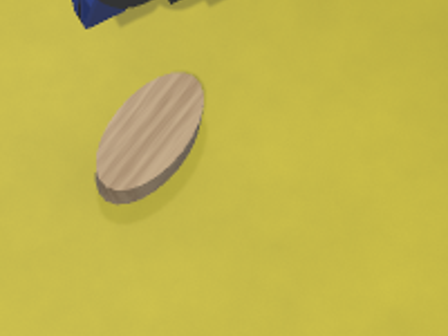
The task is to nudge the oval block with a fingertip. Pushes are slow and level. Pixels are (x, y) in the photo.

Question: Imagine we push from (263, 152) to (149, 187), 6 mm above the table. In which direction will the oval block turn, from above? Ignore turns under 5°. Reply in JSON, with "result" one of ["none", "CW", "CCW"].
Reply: {"result": "CW"}
